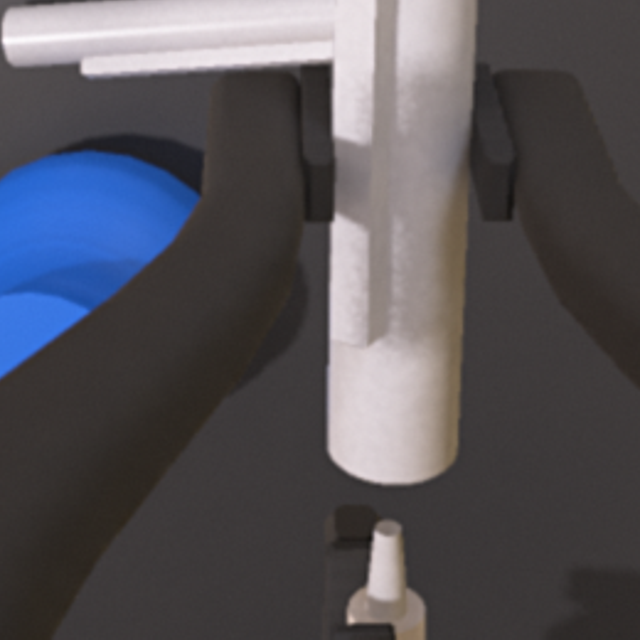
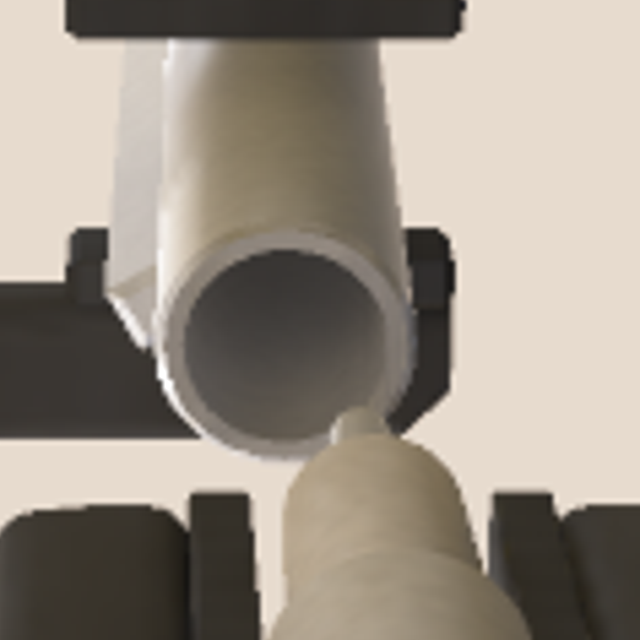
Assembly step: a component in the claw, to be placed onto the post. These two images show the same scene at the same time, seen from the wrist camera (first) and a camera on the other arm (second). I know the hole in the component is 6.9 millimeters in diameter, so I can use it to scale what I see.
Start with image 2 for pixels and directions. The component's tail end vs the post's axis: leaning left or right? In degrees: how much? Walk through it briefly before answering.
Leading end at x=285, y=346
30 mm back along its center line: x=274, y=85
If it were straight, that would be at x=255, y=92
The difference has a component of 19.1 px right
At about 24.62 px/mm, that's 19.1 / 24.62 = 0.8 mm
Its tail end leans asin(0.8 / 30) = 2° that way, so its leading end points left
Answer: Right, 2°

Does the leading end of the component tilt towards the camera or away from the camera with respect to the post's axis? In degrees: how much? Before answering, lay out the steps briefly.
Leading end at x=285, y=346
30 mm back along its center line: x=274, y=85
If it were straight, that would be at x=255, y=92
The difference has a component of 4.7 px towards the camera
At about 23.63 px/mm, that's 4.7 / 23.63 = 0.2 mm
Its tail end leans asin(0.2 / 30) = 0° that way
Answer: 0°

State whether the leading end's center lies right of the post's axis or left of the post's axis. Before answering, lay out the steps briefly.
Leading end at x=285, y=346, post at x=360, y=434
Gap along the axis ≈ 8.0 mm
Pushed straight on, it lands at x=296, y=433
Its miss has a component of 63.4 px left
Scale that way ≈ 31.56 px/mm
Offset = 63.4 / 31.56 = 2.0 mm
Answer: Left
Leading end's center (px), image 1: x=392, y=449
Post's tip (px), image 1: x=388, y=528
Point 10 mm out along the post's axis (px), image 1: x=390, y=408
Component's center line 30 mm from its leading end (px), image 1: x=404, y=38
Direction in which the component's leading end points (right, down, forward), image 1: [0.00, 0.94, 0.35]
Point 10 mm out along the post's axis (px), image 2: x=343, y=327
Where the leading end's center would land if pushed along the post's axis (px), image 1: x=390, y=546

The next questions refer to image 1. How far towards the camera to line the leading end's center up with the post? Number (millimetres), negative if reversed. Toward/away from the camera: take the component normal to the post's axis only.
-2.0

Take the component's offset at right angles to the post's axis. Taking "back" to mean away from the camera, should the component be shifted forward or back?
back

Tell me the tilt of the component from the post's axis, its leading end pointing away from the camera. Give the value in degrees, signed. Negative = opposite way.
-1
